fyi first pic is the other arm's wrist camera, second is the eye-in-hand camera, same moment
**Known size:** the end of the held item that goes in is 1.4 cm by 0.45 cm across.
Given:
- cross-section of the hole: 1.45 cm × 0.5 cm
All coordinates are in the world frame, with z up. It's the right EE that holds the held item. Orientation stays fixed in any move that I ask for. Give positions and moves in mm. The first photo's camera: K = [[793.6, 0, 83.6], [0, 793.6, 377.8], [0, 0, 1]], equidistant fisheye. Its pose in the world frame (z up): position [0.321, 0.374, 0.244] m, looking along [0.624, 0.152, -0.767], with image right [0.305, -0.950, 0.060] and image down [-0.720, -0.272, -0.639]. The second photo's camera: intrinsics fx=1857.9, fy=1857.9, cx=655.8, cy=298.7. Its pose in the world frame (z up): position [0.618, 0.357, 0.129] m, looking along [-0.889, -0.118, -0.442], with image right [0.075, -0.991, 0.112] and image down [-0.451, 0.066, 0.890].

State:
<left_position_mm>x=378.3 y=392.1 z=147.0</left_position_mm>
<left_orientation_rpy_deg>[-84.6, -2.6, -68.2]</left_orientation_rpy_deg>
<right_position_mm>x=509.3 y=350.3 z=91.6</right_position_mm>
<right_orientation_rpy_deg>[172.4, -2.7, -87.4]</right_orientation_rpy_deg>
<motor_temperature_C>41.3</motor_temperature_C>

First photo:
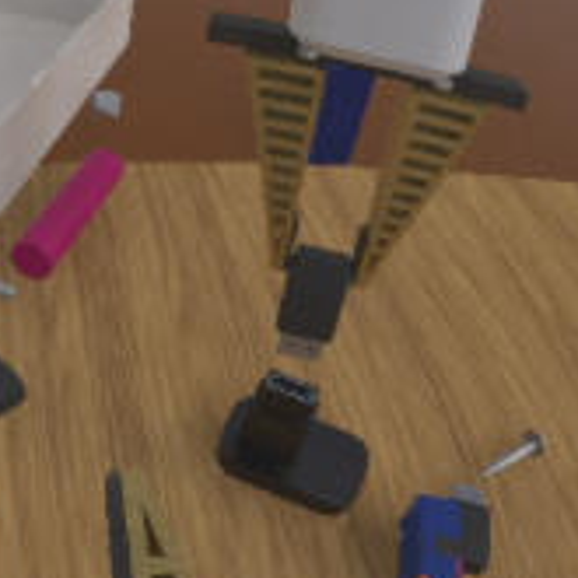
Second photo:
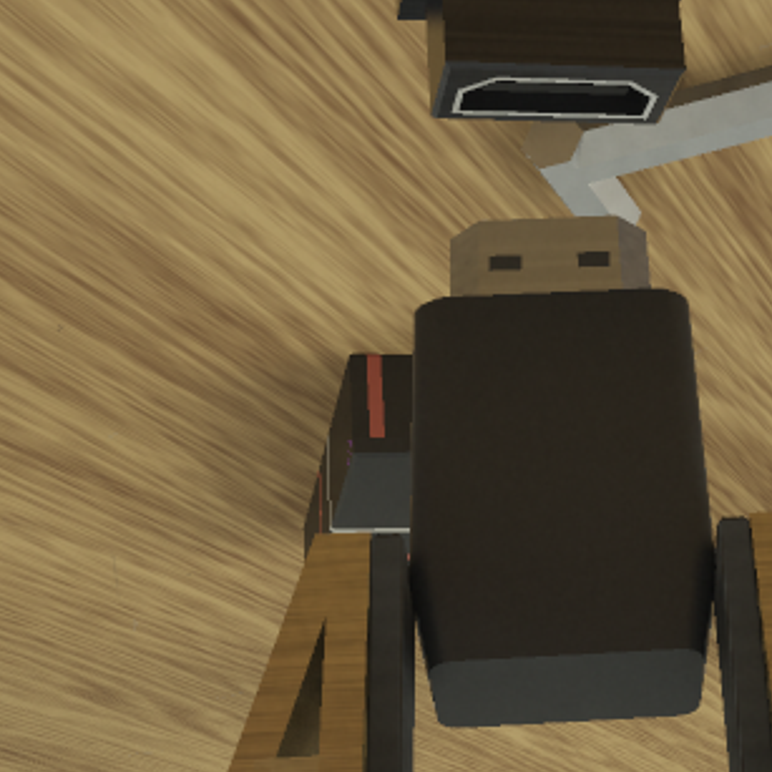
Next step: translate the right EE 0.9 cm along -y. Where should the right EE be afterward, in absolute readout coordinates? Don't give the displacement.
x=509.3 y=341.3 z=91.6

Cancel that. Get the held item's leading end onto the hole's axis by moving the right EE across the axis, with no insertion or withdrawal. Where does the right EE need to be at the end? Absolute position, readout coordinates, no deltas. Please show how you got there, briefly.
Now at x=509.3 y=350.3 z=91.6
Move by x=-3.3 y=-1.7 z=-0.3
x: 509.3 - 3.3 = 506.0
y: 350.3 - 1.7 = 348.6
z: 91.6 - 0.3 = 91.3
Answer: x=506.0 y=348.6 z=91.3
